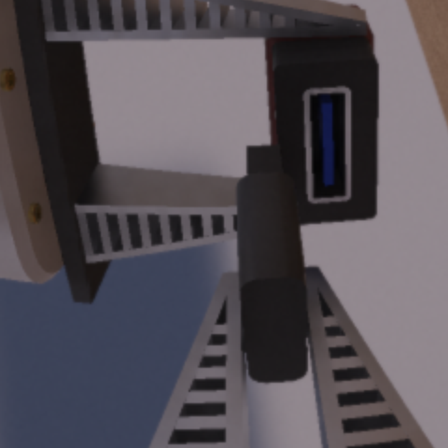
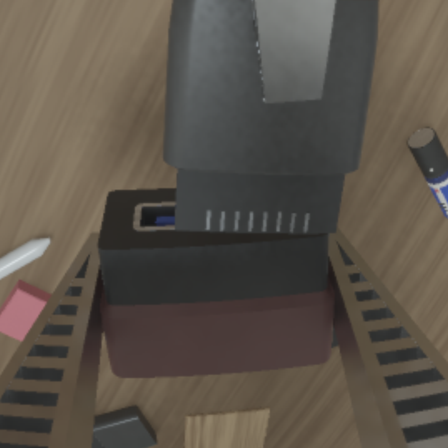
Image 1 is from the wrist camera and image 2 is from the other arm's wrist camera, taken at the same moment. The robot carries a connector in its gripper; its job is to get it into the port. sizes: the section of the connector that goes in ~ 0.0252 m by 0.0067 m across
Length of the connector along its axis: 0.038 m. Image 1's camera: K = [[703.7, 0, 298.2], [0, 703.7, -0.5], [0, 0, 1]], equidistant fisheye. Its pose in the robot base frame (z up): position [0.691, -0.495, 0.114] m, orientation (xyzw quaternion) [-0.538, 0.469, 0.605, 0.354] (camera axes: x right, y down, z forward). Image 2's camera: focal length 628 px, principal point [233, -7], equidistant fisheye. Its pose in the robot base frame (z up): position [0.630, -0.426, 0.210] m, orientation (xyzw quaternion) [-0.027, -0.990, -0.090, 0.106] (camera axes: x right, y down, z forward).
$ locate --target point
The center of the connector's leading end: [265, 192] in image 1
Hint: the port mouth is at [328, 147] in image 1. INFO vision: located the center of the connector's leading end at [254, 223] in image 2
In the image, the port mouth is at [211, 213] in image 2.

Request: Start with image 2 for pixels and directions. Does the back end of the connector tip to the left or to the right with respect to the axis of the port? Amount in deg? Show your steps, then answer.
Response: Leading end at [254, 223]
20 mm back along its center line: [266, 106]
If it were straight, that would be at [251, 107]
The difference has a component of 14.6 px to the right
At about 6.78 px/mm, that's 14.6 / 6.78 = 2.2 mm
Its back end leans asin(2.2 / 20) = 6° that way, so its leading end points to the left
Answer: 6 degrees right

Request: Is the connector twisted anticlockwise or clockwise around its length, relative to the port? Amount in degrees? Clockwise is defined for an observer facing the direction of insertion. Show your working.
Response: Across its leading end, its midline runs from [174, 220] to [331, 223]
Matched to the port, that would run from [174, 220] to [331, 222]
So it's rolled about 1° clockwise
Answer: 1 degree clockwise

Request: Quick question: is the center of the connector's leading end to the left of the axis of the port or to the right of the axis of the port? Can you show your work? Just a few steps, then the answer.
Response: Leading end at [254, 223], port at [211, 213]
Gap along the axis ≈ 6.0 mm
Pushed straight in, it lands at [255, 253]
Its miss has a component of 42.1 px to the right
Scale that way ≈ 5.81 px/mm
Offset = 42.1 / 5.81 = 7.2 mm
Answer: right

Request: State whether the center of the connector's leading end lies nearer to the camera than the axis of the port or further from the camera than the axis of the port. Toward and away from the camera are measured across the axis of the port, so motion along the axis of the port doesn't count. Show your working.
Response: Image 2: leading end at [254, 223], port at [211, 213]
Image 1: leading end at [265, 192], port at [328, 147]
Let g be the gap along the axis, d the offset away from image 2's camera, and s the offset to the right in image 2
s ≈ 7.2 mm
In image 2 it looks -2.0 mm out along the axis: 0.86 g + 0.52 d - 0.02 s = -2.0
In image 1 it looks -14.6 mm across the axis (right is positive): 0.98 d - 0.21 s = -14.6
Solving: g = 5.9 mm, d = -13.4 mm
Answer: nearer

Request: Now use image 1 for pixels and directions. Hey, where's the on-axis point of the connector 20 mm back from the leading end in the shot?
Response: [270, 261]

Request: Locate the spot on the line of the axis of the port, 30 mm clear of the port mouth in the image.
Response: [346, 232]

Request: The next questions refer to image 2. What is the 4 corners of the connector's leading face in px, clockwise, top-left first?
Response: [175, 209], [327, 213], [335, 234], [174, 231]

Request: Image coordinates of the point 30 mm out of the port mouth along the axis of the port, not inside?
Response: [203, 57]

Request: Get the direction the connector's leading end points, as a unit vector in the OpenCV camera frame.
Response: [-0.07, 0.98, 0.17]

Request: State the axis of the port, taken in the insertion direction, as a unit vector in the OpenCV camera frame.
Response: [0.03, 0.98, 0.20]

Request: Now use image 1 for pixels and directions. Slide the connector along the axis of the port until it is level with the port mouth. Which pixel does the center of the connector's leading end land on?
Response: [264, 177]
